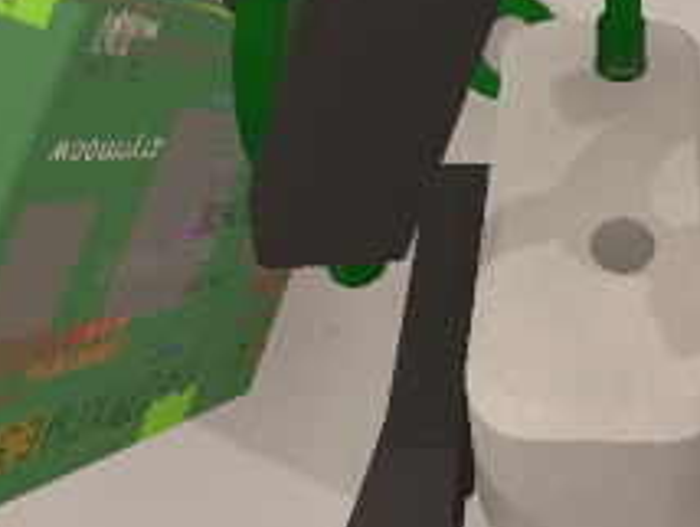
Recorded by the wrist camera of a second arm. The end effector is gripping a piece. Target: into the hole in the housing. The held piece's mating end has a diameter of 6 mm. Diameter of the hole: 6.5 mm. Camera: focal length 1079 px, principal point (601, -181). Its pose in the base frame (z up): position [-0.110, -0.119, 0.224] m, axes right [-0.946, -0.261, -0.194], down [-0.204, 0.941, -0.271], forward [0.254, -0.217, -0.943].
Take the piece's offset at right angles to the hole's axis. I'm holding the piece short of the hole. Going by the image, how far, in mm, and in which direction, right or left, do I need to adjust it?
25.6 mm, right
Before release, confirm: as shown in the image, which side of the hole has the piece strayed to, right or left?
Left
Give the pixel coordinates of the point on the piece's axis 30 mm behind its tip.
(300, 30)
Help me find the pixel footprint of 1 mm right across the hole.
10.0
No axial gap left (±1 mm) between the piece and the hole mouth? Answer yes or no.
yes
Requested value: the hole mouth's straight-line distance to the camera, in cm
11.5 cm
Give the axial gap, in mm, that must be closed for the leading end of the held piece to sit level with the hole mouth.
0.3 mm
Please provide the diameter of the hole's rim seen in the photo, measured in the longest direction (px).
66 px
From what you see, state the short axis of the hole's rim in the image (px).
56 px
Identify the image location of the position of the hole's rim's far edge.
(617, 218)
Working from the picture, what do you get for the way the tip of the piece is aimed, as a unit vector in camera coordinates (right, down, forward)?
[0.05, 0.85, 0.52]
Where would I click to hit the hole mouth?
(622, 245)
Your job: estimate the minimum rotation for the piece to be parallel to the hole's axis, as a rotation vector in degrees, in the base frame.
[1, -2, -2]
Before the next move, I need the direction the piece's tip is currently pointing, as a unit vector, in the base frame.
[-0.09, 0.68, -0.73]
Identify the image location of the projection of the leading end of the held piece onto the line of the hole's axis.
(622, 243)
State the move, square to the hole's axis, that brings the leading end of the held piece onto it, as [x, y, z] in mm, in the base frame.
[-23.5, -8.1, -6.4]
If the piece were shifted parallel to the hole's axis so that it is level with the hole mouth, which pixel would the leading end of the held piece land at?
(360, 264)
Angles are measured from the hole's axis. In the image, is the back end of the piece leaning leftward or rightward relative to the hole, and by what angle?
Leftward, 3°
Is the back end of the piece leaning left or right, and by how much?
Left, 3°
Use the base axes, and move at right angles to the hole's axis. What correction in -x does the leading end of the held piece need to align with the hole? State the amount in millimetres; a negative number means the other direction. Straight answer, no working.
23.5
